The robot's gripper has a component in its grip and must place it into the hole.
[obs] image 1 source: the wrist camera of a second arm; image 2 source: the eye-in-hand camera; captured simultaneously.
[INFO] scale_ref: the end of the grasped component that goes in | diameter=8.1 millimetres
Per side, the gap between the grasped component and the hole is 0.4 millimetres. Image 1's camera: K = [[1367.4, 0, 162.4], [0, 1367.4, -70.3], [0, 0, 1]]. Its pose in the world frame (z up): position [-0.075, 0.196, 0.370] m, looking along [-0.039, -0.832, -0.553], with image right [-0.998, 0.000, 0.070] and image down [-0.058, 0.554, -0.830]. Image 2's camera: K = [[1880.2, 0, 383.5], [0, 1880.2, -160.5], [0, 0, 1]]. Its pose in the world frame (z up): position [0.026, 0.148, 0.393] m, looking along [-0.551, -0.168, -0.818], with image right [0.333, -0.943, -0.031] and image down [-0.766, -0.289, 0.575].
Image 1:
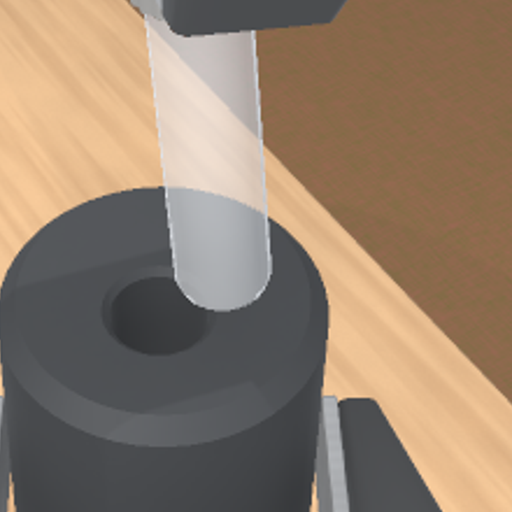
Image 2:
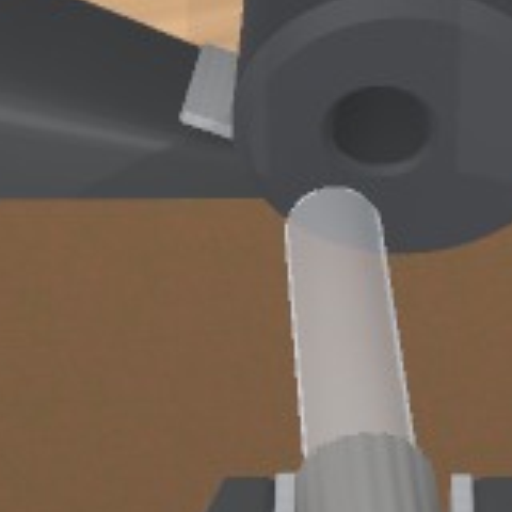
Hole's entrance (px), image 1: (159, 309)
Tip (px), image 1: (223, 278)
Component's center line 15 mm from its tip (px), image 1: (210, 135)
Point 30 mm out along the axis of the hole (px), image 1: (158, 37)
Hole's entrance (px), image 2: (380, 131)
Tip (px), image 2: (332, 221)
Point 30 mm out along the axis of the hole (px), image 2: (379, 404)
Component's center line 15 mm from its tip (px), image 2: (347, 347)
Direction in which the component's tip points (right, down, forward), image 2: [-0.10, -0.47, 0.88]
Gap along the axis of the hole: 6.4 mm
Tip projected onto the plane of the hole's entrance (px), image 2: (333, 169)
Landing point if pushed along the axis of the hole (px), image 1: (221, 331)
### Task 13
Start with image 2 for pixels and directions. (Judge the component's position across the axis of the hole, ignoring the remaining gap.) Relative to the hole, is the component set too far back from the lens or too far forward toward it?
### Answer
Too far back from the lens, 4.4 mm.
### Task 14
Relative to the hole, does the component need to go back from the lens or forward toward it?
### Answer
Forward toward the lens, 4.4 mm.
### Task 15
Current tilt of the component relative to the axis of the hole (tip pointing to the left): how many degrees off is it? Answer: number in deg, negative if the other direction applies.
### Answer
5.7
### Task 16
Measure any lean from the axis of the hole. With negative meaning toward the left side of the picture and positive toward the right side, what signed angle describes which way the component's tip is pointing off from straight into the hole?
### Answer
-5.7°
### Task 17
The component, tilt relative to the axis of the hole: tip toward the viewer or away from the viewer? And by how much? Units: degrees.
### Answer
3.6° away
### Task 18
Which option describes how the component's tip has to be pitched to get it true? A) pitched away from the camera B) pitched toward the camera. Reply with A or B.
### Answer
B
